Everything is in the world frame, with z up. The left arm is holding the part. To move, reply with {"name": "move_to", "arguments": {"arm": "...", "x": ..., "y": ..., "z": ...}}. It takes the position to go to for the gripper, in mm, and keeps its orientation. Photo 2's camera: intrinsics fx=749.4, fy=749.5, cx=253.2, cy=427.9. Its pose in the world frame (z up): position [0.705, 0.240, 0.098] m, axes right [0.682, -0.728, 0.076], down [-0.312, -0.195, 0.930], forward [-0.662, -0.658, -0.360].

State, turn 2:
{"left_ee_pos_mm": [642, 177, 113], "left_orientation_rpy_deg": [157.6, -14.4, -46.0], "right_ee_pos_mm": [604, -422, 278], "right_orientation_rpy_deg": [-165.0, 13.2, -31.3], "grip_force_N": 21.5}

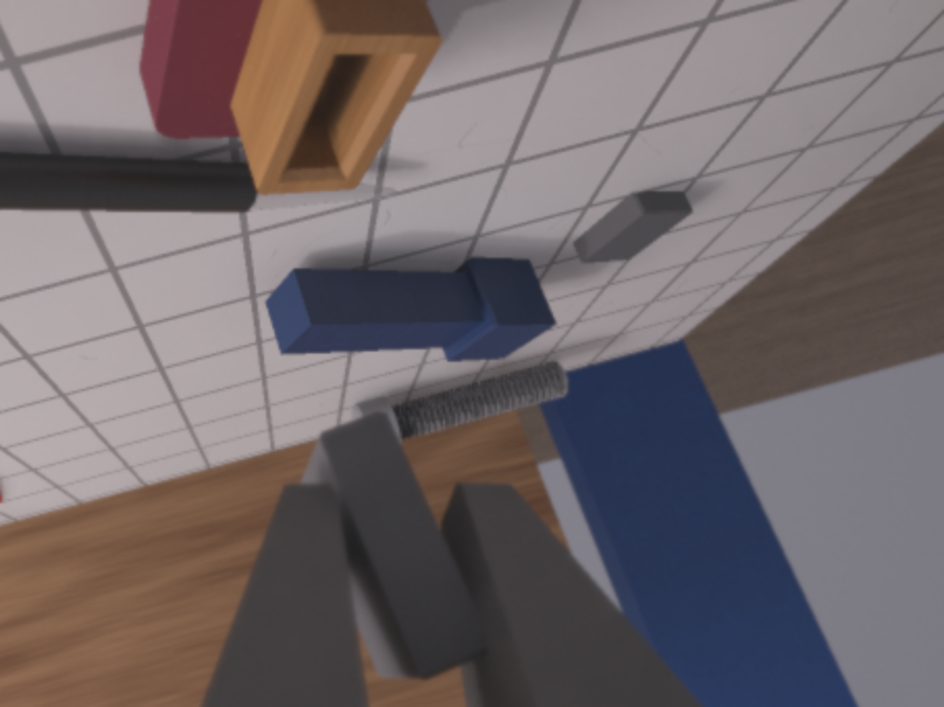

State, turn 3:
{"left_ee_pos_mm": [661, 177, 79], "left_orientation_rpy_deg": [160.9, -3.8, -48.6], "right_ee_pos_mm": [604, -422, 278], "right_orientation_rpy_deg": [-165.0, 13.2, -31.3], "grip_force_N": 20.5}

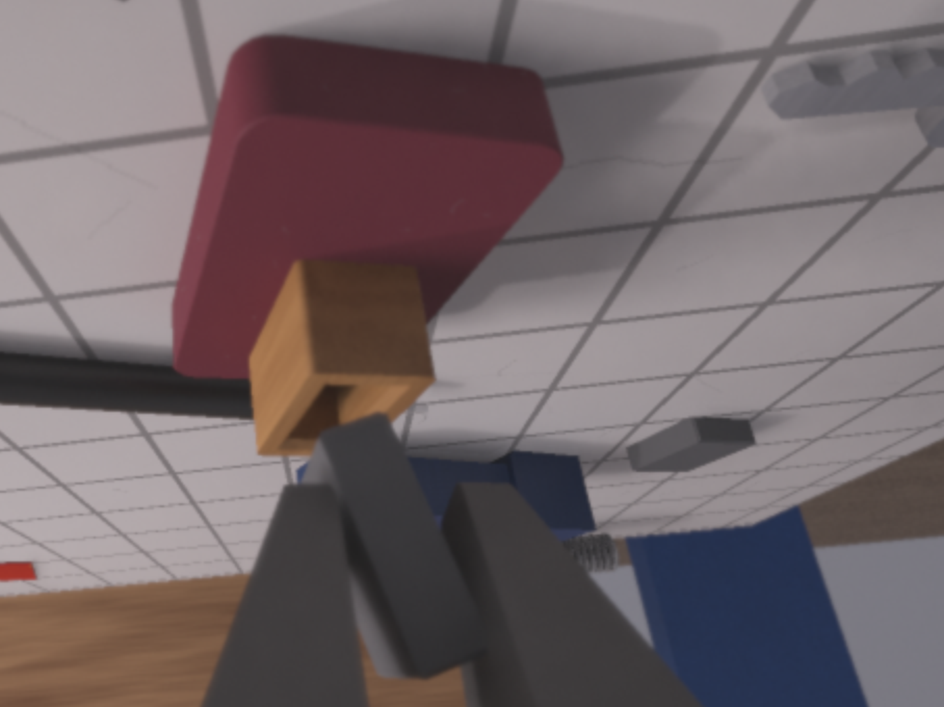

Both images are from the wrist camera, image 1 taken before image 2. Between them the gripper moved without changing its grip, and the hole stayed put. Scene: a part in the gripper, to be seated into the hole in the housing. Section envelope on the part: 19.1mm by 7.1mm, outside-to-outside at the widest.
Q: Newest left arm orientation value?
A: [160.9, -3.8, -48.6]

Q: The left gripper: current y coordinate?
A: 177 mm
